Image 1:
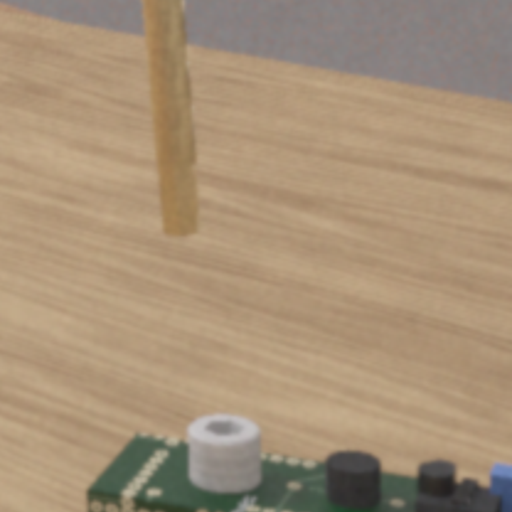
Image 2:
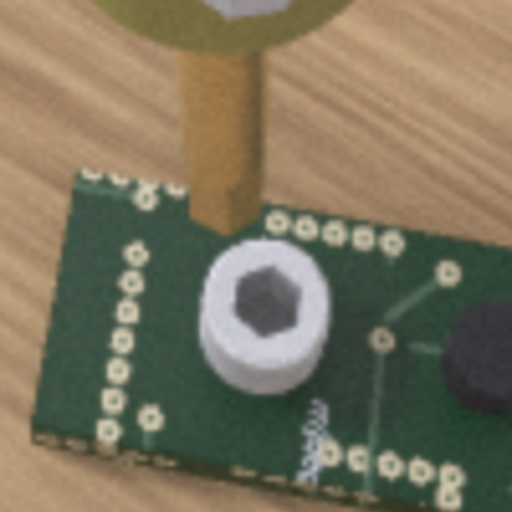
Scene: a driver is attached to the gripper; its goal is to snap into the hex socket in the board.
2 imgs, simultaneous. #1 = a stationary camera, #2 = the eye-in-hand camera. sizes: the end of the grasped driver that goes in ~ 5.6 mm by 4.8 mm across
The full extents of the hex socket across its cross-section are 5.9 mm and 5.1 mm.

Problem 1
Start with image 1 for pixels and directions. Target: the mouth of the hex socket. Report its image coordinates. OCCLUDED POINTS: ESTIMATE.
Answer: (224, 427)
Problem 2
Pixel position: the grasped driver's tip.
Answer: (182, 231)
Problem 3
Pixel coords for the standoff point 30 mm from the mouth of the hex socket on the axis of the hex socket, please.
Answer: (219, 229)
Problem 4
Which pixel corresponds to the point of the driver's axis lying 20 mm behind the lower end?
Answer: (170, 93)
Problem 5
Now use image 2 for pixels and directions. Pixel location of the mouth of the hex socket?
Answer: (267, 301)
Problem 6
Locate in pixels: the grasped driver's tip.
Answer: (224, 197)
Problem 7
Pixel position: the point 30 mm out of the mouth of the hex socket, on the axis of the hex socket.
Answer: (294, 168)
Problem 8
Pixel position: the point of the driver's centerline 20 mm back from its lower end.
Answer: (222, 84)
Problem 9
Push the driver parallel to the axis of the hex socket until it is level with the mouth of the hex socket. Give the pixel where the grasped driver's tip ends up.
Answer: (206, 328)
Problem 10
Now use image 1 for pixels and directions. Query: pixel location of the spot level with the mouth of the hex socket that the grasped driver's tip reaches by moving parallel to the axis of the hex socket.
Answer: (187, 431)
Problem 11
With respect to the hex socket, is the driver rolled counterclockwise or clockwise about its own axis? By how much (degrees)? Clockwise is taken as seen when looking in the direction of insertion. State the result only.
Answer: 11.2 degrees counterclockwise
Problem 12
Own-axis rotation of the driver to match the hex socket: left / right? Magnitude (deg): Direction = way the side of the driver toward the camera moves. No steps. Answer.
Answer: 11.2 degrees left
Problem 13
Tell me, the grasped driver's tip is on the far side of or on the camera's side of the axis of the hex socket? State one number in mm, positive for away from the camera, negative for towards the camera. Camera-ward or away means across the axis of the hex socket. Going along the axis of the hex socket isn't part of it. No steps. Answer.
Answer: -1.4
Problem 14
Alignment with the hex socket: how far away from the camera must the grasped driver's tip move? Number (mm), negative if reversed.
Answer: 1.4
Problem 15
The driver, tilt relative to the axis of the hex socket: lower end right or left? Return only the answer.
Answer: Right
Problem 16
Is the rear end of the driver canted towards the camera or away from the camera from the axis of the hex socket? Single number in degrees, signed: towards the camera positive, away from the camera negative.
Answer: -1.0
